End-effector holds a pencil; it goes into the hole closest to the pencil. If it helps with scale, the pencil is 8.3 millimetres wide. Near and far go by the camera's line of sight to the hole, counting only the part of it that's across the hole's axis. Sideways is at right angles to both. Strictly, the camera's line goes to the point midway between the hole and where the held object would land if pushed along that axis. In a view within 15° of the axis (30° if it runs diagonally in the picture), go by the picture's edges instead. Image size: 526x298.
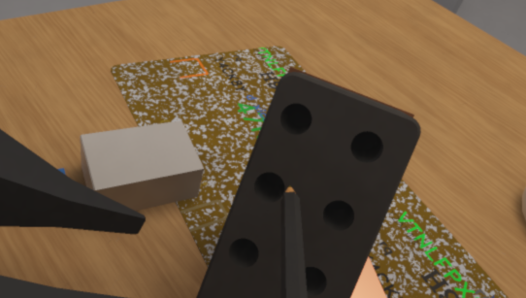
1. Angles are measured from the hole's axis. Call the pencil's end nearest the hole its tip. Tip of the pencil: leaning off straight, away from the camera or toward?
Toward
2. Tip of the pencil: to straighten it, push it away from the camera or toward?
Away
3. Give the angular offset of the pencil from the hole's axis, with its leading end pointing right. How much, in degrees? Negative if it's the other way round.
-11
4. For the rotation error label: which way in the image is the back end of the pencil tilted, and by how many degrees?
Right, 11°
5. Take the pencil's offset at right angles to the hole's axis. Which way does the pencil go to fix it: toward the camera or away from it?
Away from the camera, 6.7 mm.
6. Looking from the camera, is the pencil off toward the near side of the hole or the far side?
Near side
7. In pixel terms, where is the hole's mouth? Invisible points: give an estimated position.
[269, 187]
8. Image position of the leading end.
[289, 186]
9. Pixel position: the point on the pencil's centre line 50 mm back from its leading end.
[292, 251]
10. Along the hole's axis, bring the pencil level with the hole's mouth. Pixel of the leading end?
[291, 182]
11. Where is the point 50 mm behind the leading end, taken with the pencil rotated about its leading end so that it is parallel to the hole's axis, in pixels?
[277, 220]
